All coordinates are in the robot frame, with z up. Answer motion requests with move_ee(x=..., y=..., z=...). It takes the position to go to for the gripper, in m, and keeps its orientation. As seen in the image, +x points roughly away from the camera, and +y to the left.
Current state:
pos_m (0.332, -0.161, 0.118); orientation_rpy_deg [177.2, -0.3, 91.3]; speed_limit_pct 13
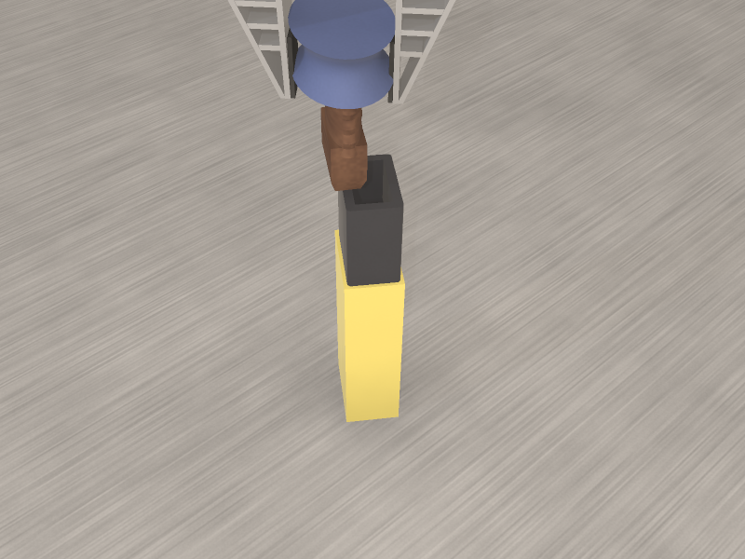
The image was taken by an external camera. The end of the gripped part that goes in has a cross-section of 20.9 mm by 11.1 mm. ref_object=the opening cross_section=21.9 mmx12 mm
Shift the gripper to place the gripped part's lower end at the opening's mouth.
move_ee(x=0.330, y=-0.169, z=0.117)
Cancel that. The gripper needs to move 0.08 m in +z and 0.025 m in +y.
move_ee(x=0.332, y=-0.136, z=0.198)
